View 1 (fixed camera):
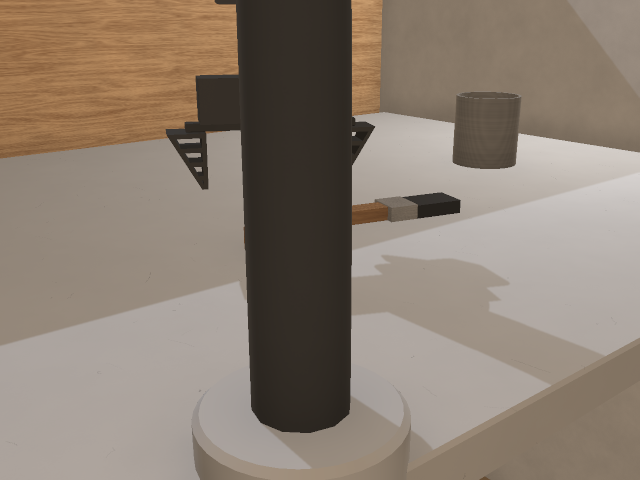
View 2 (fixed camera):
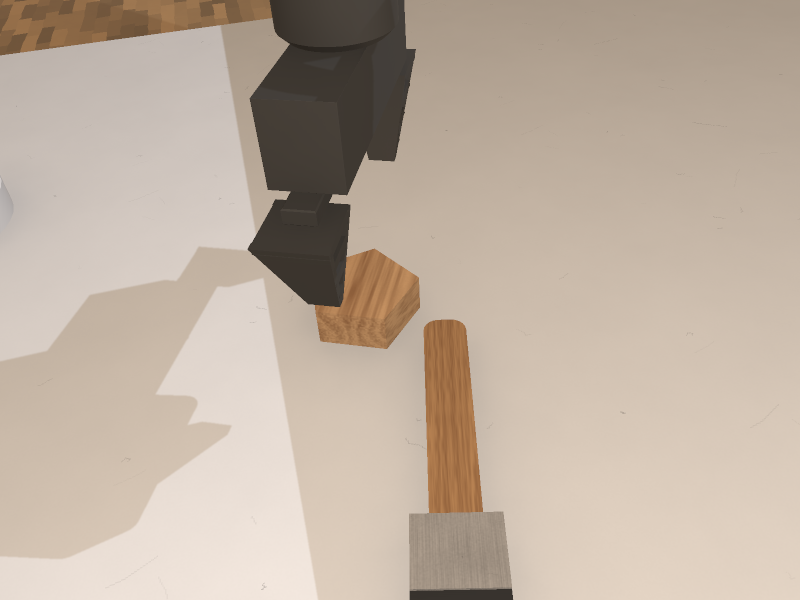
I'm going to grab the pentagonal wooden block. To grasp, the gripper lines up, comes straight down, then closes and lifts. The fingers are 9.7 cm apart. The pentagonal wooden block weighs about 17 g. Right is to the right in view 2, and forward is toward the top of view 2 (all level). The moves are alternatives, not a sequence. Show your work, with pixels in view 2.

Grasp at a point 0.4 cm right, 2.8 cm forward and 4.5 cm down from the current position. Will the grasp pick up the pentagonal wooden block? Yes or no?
Open fingertips: (352, 331) and (395, 206)
Their height above the table: 0.5 cm
Way in: a finger hits the pentagonal wooden block at (364, 312).
Answer: No

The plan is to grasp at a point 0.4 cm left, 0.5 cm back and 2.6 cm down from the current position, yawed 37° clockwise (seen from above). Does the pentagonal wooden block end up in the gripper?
Open fingertips: (259, 330) and (432, 228)
Their height above the table: 2.5 cm
Way in: clear.
Between the pads: nothing. They close 0.7 cm short of it.
Answer: No.
